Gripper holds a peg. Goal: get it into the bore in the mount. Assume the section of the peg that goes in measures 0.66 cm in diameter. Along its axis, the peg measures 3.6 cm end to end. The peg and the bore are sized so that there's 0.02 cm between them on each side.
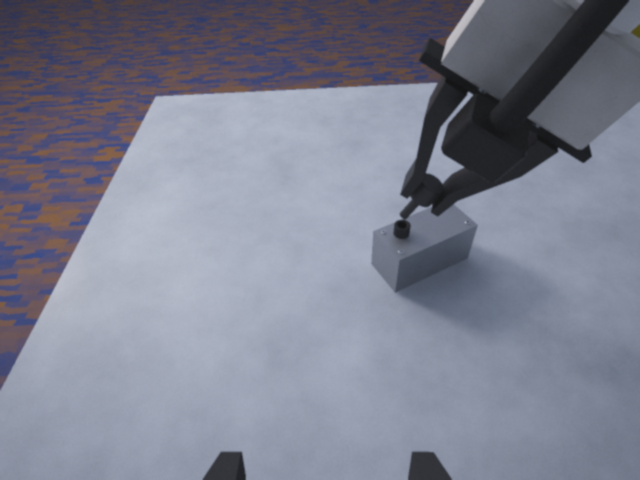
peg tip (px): (403, 215)
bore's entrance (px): (402, 224)
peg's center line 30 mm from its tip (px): (427, 188)
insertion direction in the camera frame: [0.04, 0.70, 0.71]
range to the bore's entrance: 32.0 cm
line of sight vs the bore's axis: 47 degrees
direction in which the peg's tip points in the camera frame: [-0.39, 0.55, 0.73]
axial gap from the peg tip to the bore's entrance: 11.3 mm
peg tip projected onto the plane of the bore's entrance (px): (401, 227)
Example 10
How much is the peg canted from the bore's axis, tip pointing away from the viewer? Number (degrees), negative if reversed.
1
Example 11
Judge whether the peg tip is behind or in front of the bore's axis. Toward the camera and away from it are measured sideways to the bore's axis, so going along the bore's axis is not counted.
in front
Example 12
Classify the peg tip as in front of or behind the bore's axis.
in front
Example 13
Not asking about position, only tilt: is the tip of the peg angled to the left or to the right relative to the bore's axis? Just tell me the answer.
left
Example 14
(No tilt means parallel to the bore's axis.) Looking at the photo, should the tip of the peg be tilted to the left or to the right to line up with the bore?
To the right.
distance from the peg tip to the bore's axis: 2.6 mm
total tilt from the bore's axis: 27 degrees
